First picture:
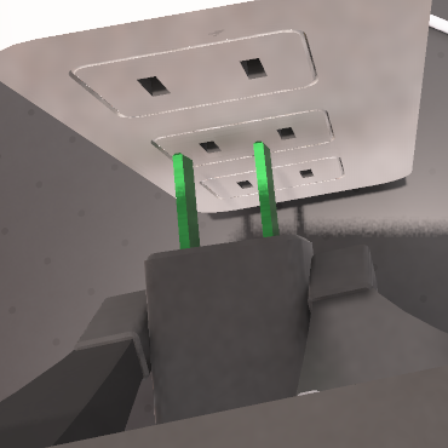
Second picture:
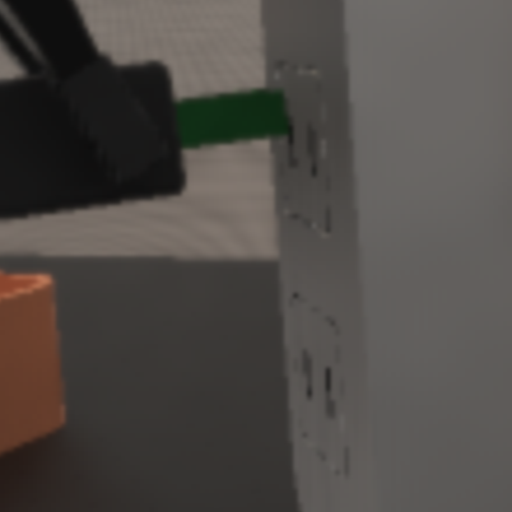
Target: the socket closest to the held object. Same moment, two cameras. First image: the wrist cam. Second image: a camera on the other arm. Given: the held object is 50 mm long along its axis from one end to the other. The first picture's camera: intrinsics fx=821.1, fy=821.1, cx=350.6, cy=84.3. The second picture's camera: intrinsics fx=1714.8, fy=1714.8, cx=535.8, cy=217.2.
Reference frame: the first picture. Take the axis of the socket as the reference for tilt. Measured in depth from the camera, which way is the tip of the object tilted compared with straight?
Toward the camera
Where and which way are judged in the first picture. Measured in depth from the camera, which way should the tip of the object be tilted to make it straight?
Away from the camera
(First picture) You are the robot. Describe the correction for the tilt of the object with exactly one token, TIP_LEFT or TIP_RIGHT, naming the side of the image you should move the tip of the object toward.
TIP_LEFT
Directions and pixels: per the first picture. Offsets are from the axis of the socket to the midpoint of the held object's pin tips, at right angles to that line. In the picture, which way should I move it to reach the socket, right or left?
right
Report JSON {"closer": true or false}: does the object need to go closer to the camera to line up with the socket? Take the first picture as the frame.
{"closer": false}
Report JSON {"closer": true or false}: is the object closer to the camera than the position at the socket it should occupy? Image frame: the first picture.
{"closer": true}
